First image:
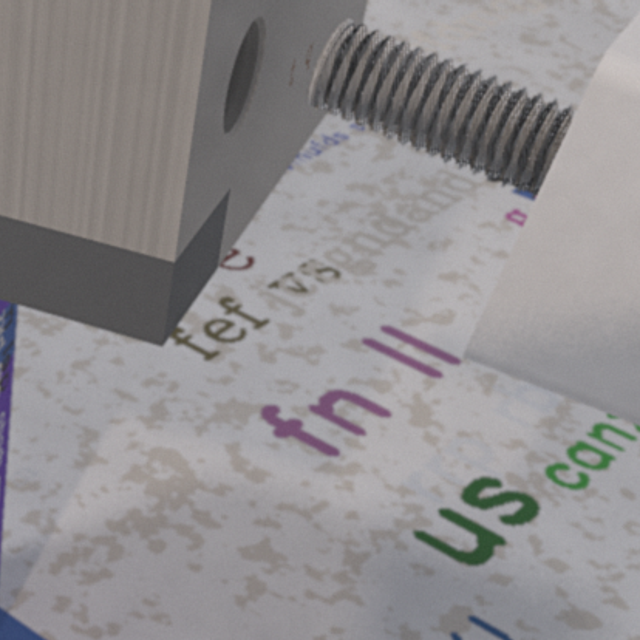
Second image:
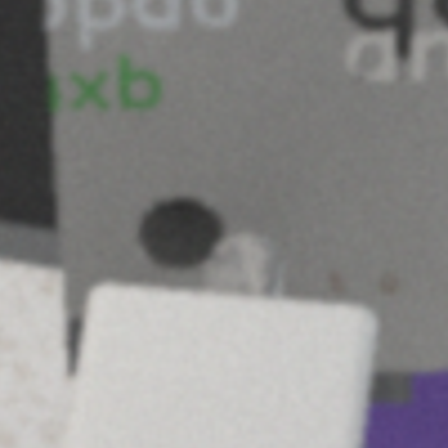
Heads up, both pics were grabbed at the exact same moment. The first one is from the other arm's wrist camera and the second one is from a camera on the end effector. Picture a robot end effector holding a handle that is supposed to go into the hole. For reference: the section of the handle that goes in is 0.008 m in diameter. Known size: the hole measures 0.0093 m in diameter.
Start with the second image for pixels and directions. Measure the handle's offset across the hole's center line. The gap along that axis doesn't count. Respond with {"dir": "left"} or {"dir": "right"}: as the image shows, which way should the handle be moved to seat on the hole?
{"dir": "left"}
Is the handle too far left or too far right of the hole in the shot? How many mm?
Right, 7.2 mm
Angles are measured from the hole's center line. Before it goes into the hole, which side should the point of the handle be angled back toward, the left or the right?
It should be angled back toward the left.
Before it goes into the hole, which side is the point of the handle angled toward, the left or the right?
It's angled toward the right.
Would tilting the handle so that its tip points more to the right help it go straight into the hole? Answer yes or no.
no
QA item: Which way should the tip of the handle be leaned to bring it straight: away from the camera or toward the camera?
The tip should be leaned 7° away from the camera.
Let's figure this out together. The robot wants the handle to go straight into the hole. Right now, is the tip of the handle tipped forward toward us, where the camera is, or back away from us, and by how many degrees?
Forward toward us, 7 degrees.
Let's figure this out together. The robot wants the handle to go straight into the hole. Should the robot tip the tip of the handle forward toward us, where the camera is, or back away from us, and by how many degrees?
Back away from us, 7 degrees.
